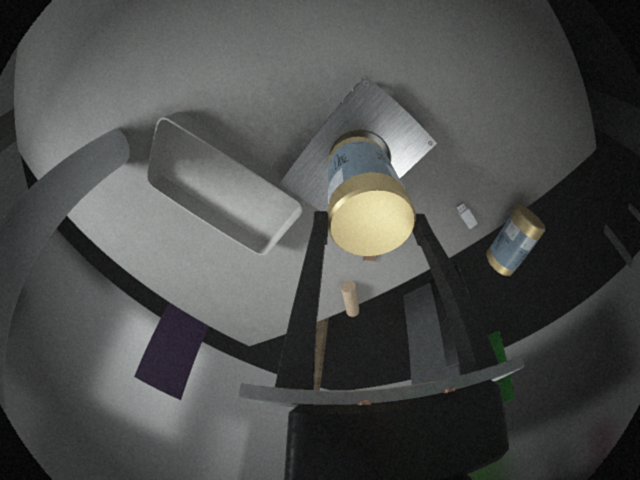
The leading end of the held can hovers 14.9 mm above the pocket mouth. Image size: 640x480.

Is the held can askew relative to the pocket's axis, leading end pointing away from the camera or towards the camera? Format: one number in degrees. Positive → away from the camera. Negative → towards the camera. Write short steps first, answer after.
Leading end at [357, 164]
50 mm back along its center line: [364, 188]
If it were straight, that would be at [359, 185]
The difference has a component of 3.1 px away from the camera
At about 1.04 px/mm, that's 3.1 / 1.04 = 3.0 mm
Its back end leans asin(3.0 / 50) = 3° that way, so its leading end points towards the camera
Answer: -3

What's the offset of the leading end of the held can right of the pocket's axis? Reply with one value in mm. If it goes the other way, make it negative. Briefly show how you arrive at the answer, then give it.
Leading end at [357, 164], pocket at [360, 159]
Gap along the axis ≈ 14.9 mm
Pushed straight in, it lands at [357, 159]
Its miss has a component of 3.2 px left
Scale that way ≈ 0.91 px/mm
Offset = 3.2 / 0.91 = 3.5 mm
Answer: -3.5
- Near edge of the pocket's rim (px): [357, 131]
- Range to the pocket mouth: 25.1 cm
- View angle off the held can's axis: 26°
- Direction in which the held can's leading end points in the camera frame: [0.03, -0.69, 0.72]
